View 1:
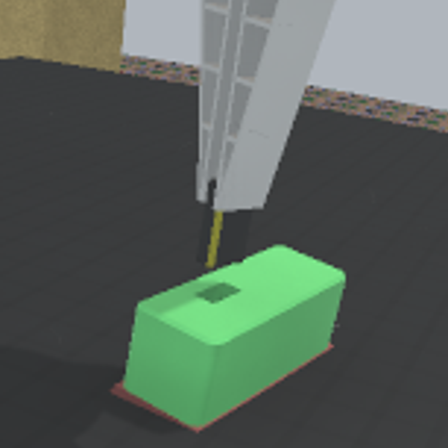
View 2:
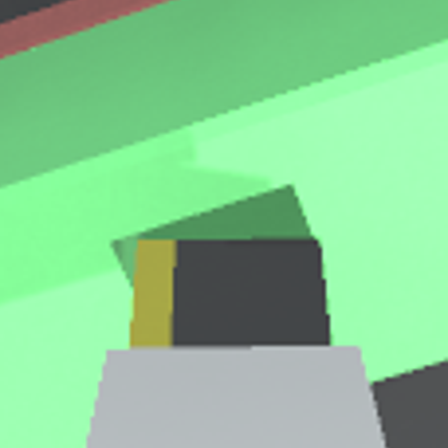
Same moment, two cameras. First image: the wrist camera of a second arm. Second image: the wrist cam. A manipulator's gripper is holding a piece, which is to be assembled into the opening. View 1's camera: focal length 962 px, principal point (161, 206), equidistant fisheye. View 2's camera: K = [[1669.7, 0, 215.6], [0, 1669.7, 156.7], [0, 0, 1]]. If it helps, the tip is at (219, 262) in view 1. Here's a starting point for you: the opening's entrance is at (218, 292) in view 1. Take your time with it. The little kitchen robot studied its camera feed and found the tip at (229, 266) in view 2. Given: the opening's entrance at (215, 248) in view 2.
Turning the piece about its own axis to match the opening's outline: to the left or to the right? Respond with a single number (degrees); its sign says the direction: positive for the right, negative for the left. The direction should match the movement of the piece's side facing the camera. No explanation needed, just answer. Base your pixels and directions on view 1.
19
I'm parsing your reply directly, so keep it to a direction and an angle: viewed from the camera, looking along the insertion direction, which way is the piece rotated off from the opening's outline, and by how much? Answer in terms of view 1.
clockwise 19°
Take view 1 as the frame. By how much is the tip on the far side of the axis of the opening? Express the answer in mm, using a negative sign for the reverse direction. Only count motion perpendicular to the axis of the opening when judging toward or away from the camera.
4
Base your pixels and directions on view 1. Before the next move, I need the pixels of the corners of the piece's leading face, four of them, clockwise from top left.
(195, 261), (232, 256), (243, 263), (206, 268)
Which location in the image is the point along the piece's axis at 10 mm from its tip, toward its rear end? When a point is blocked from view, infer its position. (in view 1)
(224, 233)
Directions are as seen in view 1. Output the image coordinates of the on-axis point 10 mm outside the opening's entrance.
(224, 264)
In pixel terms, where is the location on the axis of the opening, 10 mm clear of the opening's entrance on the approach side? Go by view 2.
(216, 312)
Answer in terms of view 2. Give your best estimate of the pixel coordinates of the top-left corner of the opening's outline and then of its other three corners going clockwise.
(109, 242), (292, 183), (320, 254), (141, 310)
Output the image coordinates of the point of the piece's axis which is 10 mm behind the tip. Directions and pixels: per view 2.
(230, 333)
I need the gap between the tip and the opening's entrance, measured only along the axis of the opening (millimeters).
9
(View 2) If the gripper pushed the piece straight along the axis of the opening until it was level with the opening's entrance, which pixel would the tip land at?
(227, 212)
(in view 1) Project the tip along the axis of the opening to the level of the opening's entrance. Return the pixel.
(214, 287)
